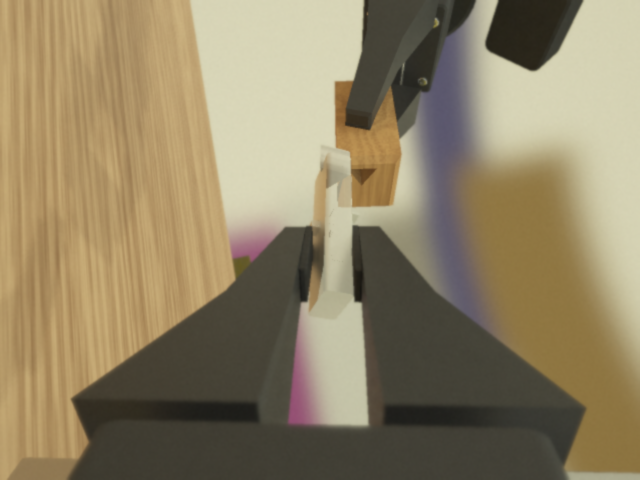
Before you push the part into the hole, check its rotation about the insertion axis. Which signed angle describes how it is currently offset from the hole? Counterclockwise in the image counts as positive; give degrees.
-20°

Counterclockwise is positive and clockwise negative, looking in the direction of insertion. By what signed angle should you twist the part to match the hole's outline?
+20°

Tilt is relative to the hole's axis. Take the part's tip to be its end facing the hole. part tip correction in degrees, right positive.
-2

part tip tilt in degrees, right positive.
2

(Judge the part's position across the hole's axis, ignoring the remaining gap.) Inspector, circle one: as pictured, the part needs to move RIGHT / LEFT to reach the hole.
Right

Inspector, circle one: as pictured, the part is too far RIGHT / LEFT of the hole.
Left

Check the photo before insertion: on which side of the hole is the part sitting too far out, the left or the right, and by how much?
The left, 10.8 mm

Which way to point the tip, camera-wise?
Toward the camera.

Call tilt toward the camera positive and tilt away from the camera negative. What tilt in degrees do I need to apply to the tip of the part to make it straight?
+3°

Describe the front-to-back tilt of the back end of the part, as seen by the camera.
Leaning toward the camera

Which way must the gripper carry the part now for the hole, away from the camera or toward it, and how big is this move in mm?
Away from the camera, 15.3 mm.
